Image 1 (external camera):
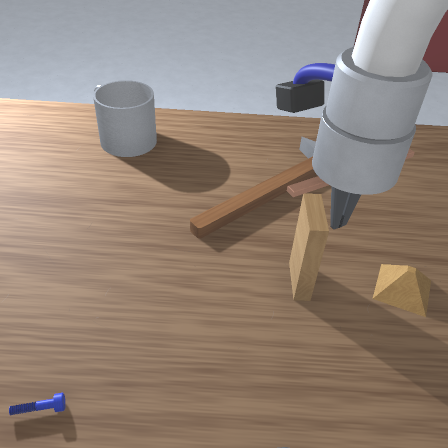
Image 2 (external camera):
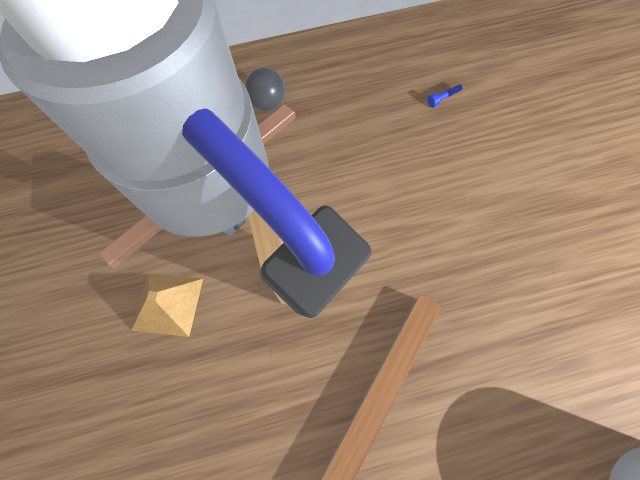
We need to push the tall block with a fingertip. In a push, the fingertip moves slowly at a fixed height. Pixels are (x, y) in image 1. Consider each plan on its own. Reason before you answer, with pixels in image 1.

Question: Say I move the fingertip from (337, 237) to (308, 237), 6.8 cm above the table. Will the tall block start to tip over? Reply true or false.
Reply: Center of mass: (306, 248)
The push is 6.8 cm up, and the edge of the base is 0.9 cm past the center of mass.
Tipping takes table friction over about 0.1, and most tables have more.
Answer: true

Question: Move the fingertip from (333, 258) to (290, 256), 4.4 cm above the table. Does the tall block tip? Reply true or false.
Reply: Center of mass: (306, 248)
The push is 4.4 cm up, and the edge of the base is 1.0 cm past the center of mass.
Tipping takes table friction over about 0.2, and most tables have more.
Answer: true
